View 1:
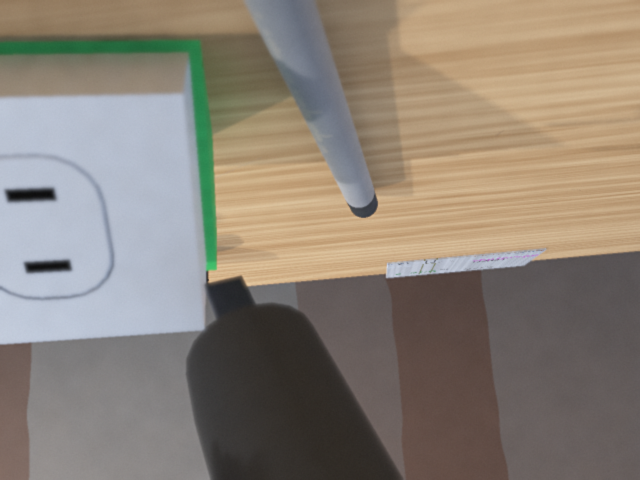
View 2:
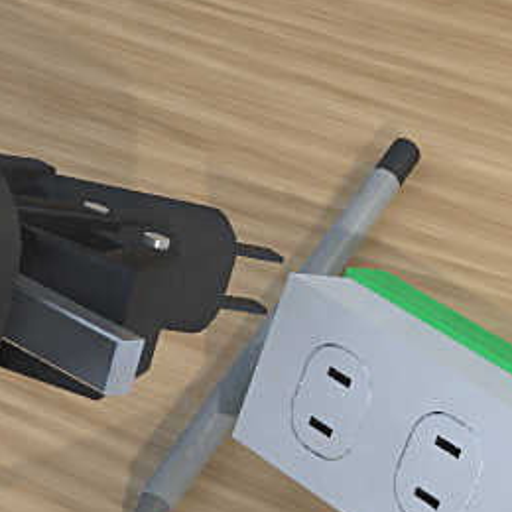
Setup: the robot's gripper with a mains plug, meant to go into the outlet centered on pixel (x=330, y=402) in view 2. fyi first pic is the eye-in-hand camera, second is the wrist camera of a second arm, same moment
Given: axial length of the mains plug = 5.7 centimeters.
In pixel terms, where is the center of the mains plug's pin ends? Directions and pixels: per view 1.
(226, 312)

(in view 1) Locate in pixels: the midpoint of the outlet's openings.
(39, 232)

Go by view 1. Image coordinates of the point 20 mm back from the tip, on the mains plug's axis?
(259, 391)

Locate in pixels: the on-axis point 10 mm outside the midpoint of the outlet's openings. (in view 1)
(22, 268)

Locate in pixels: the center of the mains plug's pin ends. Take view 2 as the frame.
(269, 282)

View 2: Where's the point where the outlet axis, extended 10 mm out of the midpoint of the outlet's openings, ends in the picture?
(300, 403)

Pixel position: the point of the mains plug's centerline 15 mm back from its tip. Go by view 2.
(213, 272)

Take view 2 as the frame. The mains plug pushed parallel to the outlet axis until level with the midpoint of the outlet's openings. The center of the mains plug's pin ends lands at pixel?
(271, 282)

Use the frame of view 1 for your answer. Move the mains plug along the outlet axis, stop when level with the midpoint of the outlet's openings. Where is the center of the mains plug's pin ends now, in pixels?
(226, 309)

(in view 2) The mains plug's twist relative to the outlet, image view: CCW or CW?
CCW

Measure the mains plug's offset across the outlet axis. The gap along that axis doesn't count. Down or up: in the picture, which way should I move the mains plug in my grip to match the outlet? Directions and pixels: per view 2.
down

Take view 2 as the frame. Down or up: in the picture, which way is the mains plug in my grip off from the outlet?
up

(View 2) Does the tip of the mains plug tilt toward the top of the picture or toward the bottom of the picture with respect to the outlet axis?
Down

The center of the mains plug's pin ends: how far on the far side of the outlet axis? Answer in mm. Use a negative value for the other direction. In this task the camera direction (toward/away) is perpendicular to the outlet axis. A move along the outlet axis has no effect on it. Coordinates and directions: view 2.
18

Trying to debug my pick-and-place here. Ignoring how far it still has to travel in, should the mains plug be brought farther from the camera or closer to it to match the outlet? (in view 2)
Closer

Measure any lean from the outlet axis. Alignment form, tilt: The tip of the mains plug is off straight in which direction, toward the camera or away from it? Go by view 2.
The tip is off straight by 12° toward the camera.

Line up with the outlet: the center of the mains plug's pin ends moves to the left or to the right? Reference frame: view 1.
Left

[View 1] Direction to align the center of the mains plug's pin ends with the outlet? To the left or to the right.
Left
